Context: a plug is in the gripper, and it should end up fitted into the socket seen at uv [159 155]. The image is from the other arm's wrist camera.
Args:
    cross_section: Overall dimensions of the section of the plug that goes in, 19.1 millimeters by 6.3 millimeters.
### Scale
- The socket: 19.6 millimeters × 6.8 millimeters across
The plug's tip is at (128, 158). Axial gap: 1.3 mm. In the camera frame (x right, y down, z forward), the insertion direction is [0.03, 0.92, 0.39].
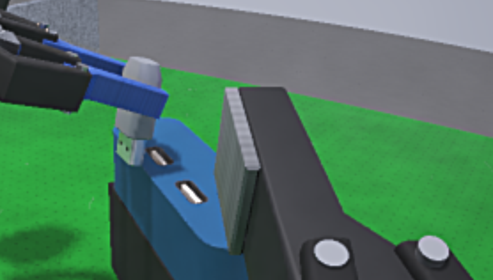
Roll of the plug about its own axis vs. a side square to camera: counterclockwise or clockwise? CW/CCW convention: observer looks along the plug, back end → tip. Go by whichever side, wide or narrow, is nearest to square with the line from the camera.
counterclockwise
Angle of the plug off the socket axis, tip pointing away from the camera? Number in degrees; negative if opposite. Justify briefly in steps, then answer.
If it were straight, the plug would be seen about 66° from end-on
It's seen about 74° from end-on
Its back end leans 74 - 66 = 8° away from the camera, so its tip points toward the camera
Answer: -8
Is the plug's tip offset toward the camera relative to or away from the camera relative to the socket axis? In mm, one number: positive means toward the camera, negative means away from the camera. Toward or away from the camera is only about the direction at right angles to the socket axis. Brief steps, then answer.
Tip at (128, 158), socket at (159, 155)
Gap along the axis ≈ 1.3 mm
Pushed straight in, it lands at (128, 161)
Its miss has a component of 5.3 px toward the camera
Scale that way ≈ 0.94 px/mm
Offset = 5.3 / 0.94 = 5.6 mm
Answer: 5.6
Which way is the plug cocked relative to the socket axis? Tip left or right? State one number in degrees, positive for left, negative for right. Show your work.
Tip at (128, 158)
30 mm back along its center line: (139, 89)
If it were straight, that would be at (127, 91)
The difference has a component of 12.4 px right
At about 2.44 px/mm, that's 12.4 / 2.44 = 5.1 mm
Its back end leans asin(5.1 / 30) = 10° that way, so its tip points left
Answer: 10
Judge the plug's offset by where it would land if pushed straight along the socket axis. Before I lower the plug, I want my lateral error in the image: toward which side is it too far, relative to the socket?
The left.
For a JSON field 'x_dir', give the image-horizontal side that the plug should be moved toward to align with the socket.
right
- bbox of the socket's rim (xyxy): [144, 146, 174, 165]
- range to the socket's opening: 28.4 cm
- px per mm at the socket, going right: 2.3
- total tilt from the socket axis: 12 deg
